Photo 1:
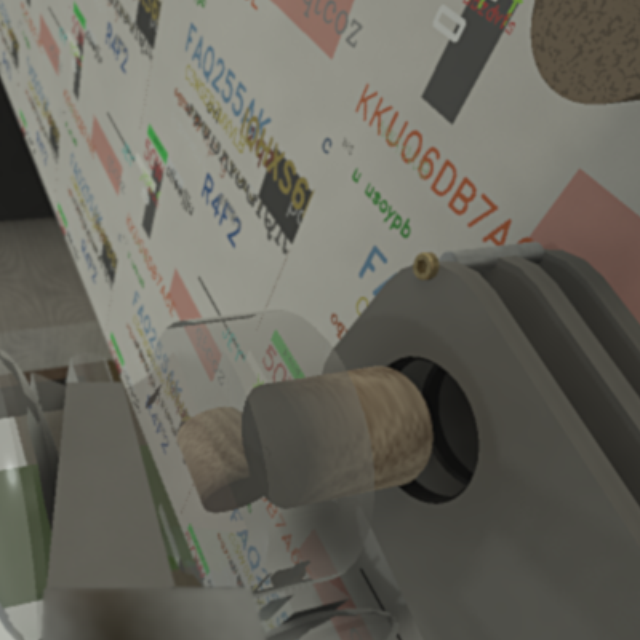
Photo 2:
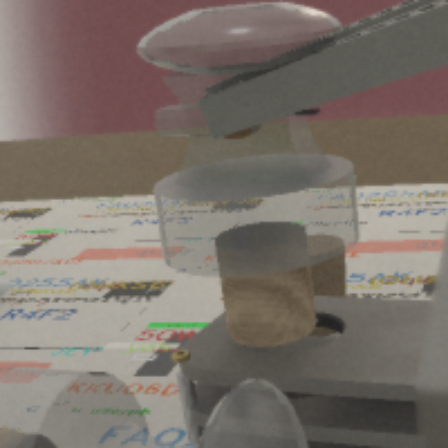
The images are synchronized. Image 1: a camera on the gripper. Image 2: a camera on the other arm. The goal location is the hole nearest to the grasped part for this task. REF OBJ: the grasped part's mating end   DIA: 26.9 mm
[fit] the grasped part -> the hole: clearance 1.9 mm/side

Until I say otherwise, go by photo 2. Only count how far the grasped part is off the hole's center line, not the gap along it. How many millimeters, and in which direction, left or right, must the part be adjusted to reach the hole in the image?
6.0 mm, right
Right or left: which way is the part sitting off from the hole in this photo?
left
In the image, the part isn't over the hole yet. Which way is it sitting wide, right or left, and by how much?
Left, 6.0 mm
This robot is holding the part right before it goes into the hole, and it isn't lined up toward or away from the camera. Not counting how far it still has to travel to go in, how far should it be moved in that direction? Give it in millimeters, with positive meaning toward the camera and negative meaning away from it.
-2.2 mm
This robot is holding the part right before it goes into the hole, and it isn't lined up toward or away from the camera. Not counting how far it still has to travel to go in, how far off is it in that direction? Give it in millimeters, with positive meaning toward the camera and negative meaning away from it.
+2.2 mm
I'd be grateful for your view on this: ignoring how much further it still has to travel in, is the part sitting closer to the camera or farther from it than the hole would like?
closer
